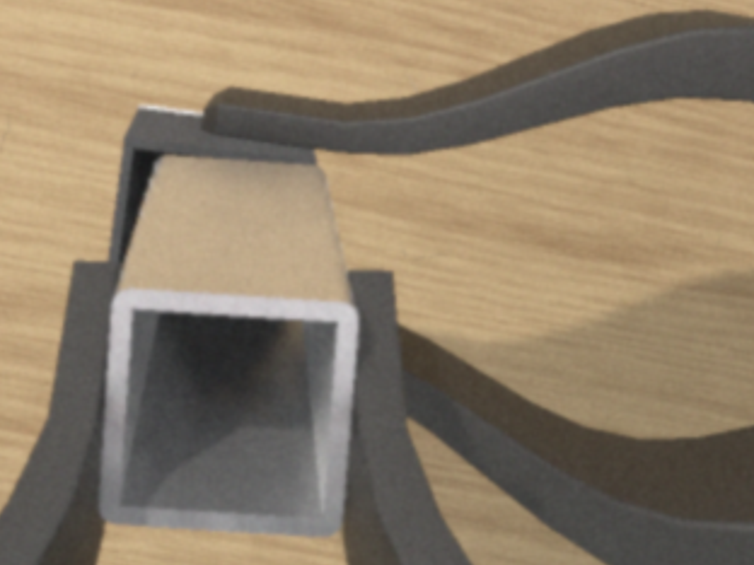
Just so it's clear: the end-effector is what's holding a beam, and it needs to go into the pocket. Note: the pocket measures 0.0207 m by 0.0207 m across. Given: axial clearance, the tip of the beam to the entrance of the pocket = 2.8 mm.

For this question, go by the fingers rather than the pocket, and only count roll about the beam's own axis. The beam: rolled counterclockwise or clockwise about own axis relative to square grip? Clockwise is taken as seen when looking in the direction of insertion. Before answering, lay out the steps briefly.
Across its leading end, its midline runs from [150, 238] to [321, 250]
Square in the fingers, that would run from [150, 241] to [321, 247]
So it's rolled about 2° clockwise
Answer: Clockwise

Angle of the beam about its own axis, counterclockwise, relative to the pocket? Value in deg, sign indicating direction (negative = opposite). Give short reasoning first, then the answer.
Across its leading end, its midline runs from [150, 238] to [321, 250]
Matched to the pocket, that would run from [151, 233] to [320, 255]
So it's rolled about 4° counterclockwise
Answer: 4

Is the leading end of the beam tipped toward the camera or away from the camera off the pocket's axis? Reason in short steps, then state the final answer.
Leading end at [235, 244]
30 mm back along its center line: [231, 339]
If it were straight, that would be at [232, 329]
The difference has a component of 10.0 px away from the camera
At about 10.43 px/mm, that's 10.0 / 10.43 = 1.0 mm
Its rear end leans asin(1.0 / 30) = 2° that way, so its leading end points toward the camera
Answer: Toward
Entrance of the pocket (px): [208, 244]
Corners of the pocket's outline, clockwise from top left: [133, 147], [306, 170], [282, 339], [110, 317]
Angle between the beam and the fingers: 31°
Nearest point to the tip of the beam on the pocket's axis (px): [207, 250]
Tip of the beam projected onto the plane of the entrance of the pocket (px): [236, 238]
